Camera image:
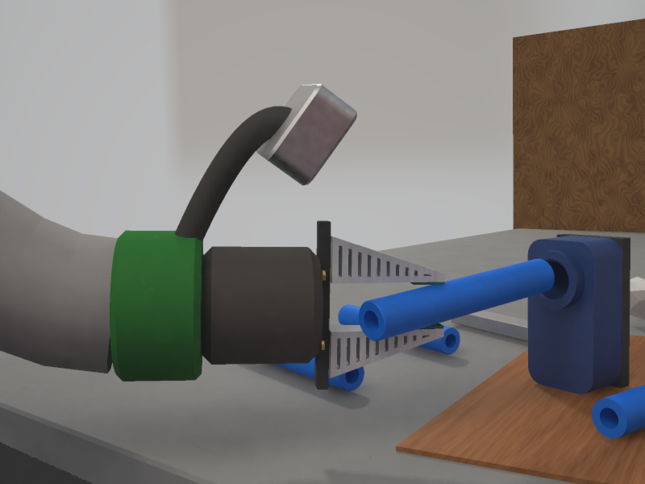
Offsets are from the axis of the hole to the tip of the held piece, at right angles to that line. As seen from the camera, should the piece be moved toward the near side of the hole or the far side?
far
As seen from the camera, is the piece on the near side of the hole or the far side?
near
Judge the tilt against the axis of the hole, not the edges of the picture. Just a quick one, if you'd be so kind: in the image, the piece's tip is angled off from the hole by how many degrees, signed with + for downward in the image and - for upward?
-4°
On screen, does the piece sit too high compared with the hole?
Yes
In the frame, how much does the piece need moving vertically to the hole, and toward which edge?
3.9 mm, toward the bottom edge
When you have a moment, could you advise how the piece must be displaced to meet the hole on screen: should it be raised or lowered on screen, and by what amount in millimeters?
Lowered, 3.9 mm
